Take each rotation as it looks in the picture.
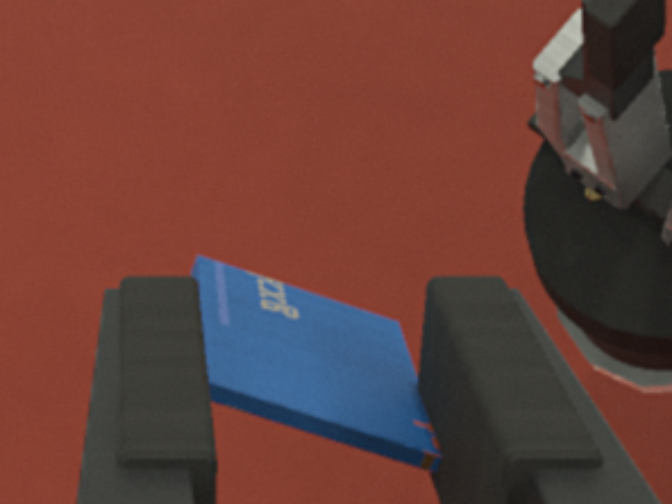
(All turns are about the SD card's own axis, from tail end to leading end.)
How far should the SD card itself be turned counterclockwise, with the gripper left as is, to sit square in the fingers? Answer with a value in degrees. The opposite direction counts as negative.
19.1

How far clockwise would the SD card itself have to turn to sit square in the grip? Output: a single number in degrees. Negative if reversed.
-19.1
